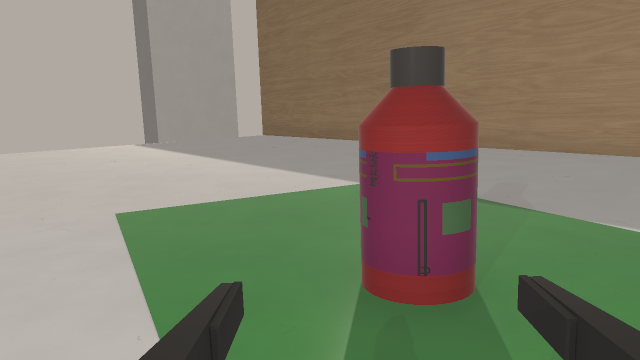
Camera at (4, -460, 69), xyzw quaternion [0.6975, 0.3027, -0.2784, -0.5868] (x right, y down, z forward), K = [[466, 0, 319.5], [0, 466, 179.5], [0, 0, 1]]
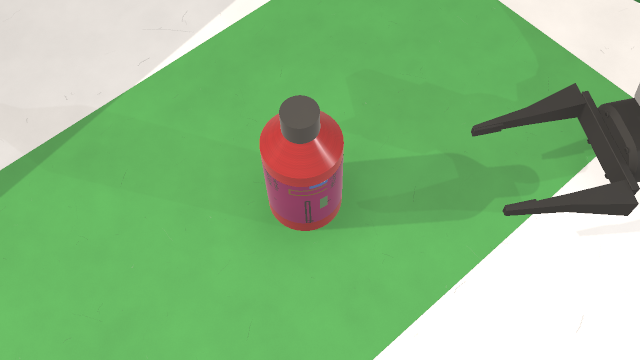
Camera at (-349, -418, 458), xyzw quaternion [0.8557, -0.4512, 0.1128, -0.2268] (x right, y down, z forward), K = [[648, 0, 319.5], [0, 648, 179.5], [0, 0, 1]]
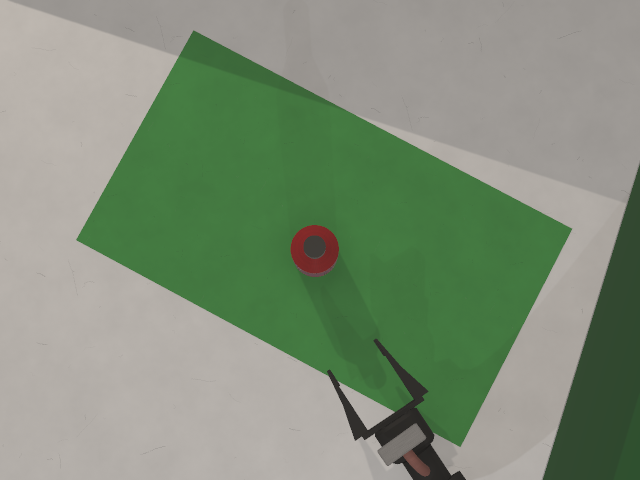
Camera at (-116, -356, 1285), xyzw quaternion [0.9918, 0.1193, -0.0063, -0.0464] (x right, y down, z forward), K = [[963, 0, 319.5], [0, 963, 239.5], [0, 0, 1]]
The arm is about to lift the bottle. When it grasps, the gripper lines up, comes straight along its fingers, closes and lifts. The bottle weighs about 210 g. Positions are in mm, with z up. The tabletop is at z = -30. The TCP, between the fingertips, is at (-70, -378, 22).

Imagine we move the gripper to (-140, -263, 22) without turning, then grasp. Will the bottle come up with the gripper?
Yes
